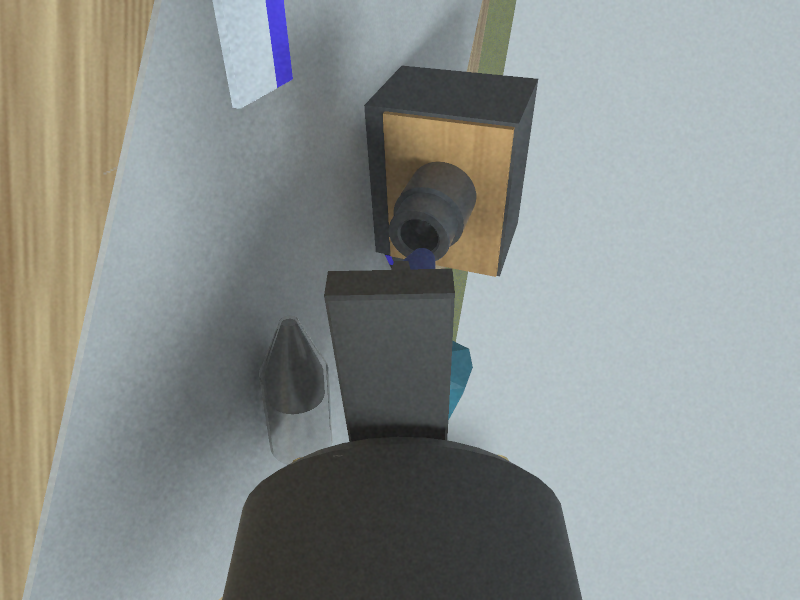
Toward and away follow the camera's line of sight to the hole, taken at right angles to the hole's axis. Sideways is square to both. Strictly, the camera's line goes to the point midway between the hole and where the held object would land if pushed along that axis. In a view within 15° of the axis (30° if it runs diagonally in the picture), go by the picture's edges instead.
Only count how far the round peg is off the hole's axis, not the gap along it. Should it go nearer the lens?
No

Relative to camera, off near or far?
Near

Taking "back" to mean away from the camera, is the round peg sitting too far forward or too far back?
too far forward

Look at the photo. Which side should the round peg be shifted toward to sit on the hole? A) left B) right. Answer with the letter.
A

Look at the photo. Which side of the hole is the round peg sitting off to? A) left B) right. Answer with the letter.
B
